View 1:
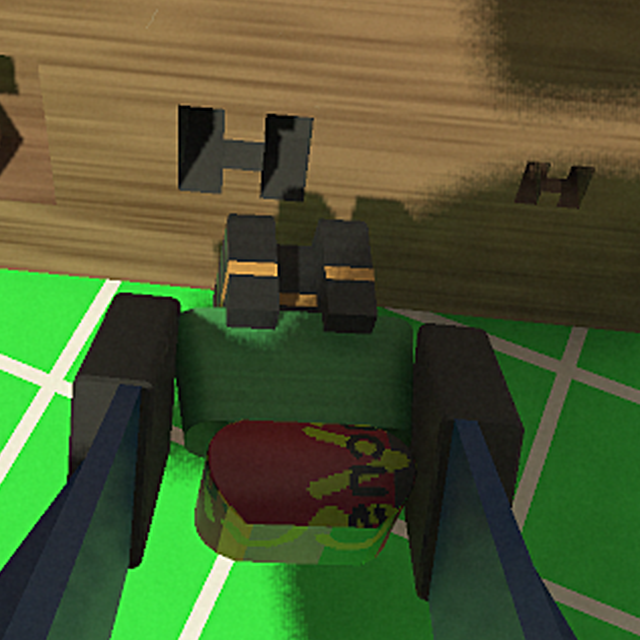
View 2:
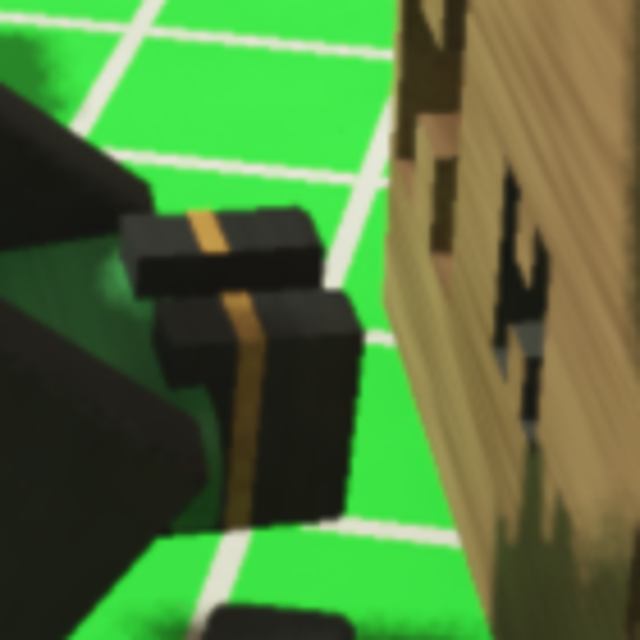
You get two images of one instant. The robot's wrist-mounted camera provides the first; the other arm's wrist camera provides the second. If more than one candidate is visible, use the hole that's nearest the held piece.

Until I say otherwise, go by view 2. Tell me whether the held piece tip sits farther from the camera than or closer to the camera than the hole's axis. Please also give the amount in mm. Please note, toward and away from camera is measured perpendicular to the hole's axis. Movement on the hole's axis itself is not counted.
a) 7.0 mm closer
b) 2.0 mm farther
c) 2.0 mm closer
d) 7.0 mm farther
a
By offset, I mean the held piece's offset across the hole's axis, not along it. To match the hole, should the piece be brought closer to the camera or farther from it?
Farther
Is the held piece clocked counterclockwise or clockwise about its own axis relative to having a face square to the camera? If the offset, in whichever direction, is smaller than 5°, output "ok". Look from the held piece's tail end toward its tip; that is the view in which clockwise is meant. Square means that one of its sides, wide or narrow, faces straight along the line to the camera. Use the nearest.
clockwise
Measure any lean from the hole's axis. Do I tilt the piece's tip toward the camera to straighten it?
Yes.
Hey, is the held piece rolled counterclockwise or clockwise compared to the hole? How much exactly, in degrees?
5° clockwise
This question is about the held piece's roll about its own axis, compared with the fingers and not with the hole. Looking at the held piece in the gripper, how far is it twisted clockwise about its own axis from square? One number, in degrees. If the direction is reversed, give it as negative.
5
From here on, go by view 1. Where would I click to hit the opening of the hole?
(243, 155)
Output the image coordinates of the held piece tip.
(286, 258)
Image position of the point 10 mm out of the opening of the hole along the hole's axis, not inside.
(236, 207)
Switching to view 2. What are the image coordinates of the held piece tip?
(328, 361)
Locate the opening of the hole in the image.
(520, 306)
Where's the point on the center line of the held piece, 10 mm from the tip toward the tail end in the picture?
(213, 370)
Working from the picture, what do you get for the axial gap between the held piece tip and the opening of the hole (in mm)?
18.3
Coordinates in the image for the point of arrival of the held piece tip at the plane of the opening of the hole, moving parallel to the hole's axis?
(538, 351)
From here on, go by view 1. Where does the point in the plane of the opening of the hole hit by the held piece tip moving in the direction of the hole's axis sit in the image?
(295, 160)
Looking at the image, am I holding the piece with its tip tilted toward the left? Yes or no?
Yes
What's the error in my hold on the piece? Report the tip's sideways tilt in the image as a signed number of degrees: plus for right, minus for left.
-7°
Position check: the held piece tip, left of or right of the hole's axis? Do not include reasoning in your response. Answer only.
right
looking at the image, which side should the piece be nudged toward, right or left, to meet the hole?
left
